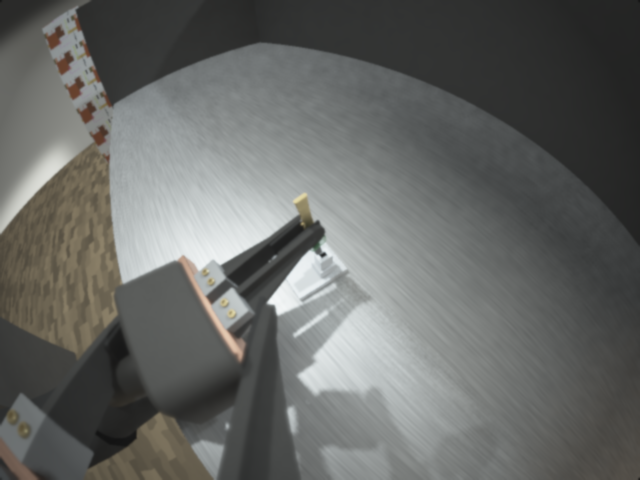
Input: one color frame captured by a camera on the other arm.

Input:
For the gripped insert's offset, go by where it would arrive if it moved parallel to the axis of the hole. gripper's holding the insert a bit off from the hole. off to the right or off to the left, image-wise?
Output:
to the left

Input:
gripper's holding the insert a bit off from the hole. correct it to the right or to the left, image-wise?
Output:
to the right

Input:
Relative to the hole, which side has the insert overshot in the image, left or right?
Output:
Left

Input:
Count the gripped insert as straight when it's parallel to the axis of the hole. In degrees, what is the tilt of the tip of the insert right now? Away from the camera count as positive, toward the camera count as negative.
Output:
+4°

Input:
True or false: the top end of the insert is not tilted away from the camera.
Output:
True

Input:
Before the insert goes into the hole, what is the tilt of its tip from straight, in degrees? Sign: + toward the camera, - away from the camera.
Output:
-4°

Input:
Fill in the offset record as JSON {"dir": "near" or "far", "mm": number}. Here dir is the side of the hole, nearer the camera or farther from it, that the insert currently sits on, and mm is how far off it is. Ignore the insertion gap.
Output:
{"dir": "near", "mm": 2}

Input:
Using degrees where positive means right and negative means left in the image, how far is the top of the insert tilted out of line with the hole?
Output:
-7°
